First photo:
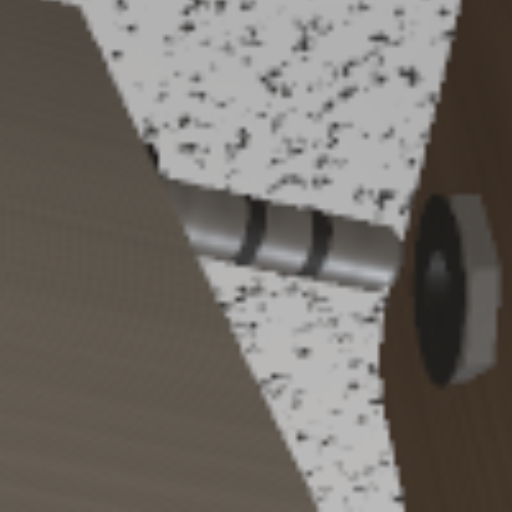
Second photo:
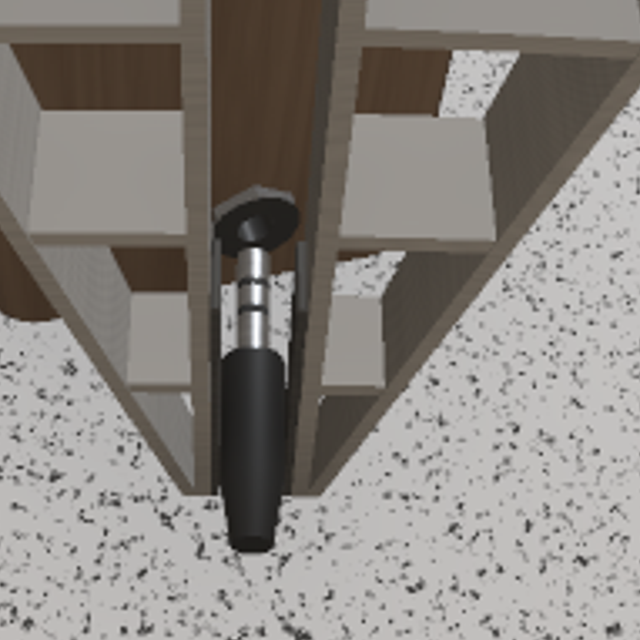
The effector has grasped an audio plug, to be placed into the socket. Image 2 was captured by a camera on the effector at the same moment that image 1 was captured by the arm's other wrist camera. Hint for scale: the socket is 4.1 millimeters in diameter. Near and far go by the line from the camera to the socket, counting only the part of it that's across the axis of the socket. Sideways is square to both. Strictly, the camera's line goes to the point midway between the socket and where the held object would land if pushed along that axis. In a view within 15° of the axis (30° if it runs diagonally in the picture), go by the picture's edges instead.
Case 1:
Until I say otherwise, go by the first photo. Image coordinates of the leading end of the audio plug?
(392, 261)
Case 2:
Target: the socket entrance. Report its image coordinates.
(438, 290)
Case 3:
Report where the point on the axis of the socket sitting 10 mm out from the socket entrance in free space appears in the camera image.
(241, 298)
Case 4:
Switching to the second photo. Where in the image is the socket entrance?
(255, 228)
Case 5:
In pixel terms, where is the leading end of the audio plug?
(253, 254)
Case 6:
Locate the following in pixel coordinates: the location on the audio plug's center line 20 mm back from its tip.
(252, 413)
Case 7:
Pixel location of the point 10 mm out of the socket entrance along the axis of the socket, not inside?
(283, 299)
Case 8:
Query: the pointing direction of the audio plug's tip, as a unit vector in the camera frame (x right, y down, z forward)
[0.00, -0.90, 0.44]
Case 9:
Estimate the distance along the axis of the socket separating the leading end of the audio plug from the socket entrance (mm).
2.3
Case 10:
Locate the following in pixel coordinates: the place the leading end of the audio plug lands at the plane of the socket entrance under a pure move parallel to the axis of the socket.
(247, 237)
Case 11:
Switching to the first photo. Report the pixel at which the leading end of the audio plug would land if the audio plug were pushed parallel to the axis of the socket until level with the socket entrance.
(436, 258)
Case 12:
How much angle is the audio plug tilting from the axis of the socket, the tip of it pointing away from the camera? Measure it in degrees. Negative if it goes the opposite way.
11
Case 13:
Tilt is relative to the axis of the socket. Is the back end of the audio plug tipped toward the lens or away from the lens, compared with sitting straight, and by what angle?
Toward the lens, 11°
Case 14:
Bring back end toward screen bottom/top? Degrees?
Toward screen bottom, 13°
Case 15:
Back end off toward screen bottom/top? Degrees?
Toward screen top, 13°
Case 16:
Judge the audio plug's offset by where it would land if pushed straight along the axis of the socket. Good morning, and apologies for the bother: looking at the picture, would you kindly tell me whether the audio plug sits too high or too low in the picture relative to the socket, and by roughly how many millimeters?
Too high, by 1.6 mm
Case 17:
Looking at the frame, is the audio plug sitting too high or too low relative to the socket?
Too high
